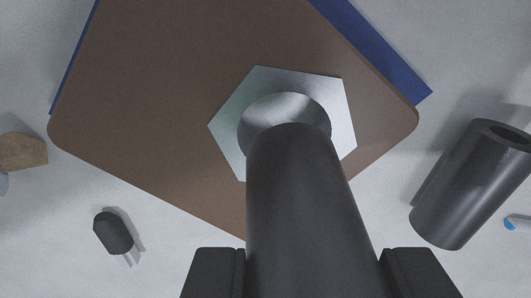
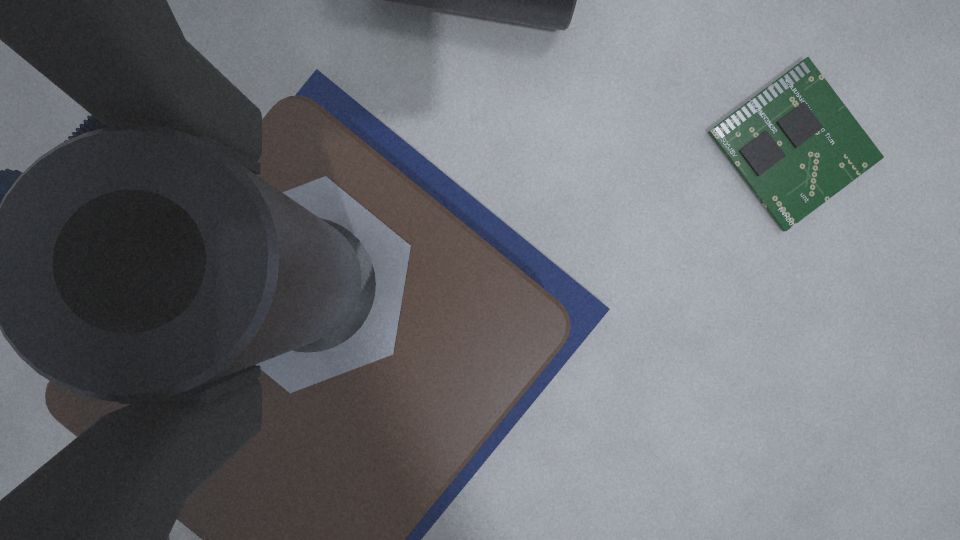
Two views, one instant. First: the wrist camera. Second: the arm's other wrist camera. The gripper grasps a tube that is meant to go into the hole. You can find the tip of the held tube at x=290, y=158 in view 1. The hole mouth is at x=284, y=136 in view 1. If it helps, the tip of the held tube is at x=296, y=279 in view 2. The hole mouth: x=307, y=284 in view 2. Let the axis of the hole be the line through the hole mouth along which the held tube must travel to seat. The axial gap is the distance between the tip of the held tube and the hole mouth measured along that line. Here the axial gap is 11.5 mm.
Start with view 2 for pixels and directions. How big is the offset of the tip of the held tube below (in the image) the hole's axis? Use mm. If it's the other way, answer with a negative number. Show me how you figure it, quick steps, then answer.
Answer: Tip at x=296, y=279, hole at x=307, y=284
Gap along the axis ≈ 11.5 mm
Pushed straight in, it lands at x=313, y=279
Its miss has a component of 5.2 px toward the top of the picture
Scale that way ≈ 4.1 px/mm
Offset = 5.2 / 4.1 = 1.3 mm
So: -1.3
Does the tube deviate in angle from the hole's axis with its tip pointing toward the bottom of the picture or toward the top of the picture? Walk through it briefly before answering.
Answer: Tip at x=296, y=279
50 mm back along its center line: x=183, y=267
If it were straight, that would be at x=143, y=288
The difference has a component of 18.5 px toward the top of the picture
At about 8.29 px/mm, that's 18.5 / 8.29 = 2.2 mm
Its rear end leans asin(2.2 / 50) = 3° that way, so its tip points toward the bottom of the picture
So: down
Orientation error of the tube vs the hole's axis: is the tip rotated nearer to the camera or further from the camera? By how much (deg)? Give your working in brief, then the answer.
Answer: Tip at x=296, y=279
50 mm back along its center line: x=183, y=267
If it were straight, that would be at x=143, y=288
The difference has a component of 39.6 px nearer to the camera
At about 8.29 px/mm, that's 39.6 / 8.29 = 4.8 mm
Its rear end leans asin(4.8 / 50) = 6° that way, so its tip points further from the camera
So: 6 degrees further
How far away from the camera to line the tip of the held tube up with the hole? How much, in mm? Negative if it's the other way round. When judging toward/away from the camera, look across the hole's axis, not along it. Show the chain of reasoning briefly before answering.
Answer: View 2: tip at x=296, y=279, hole at x=307, y=284
View 1: tip at x=290, y=158, hole at x=284, y=136
Let g be the gap along the axis, d the offset away from view 2's camera, and s the offset downward in view 2
s ≈ -1.3 mm
In view 2 it looks 2.3 mm out along the axis: 0.33 g + 0.94 d + 0.01 s = 2.3
In view 1 it looks 7.4 mm out along the axis: 0.53 g - 0.85 d - 0.05 s = 7.4
Solving: g = 11.4 mm, d = -1.5 mm
So: +1.5
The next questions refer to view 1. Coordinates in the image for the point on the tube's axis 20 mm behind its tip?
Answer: x=299, y=209
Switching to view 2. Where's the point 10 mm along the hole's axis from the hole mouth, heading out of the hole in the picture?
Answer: x=292, y=285
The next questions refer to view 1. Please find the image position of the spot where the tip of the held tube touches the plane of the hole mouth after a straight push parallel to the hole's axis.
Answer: x=287, y=139
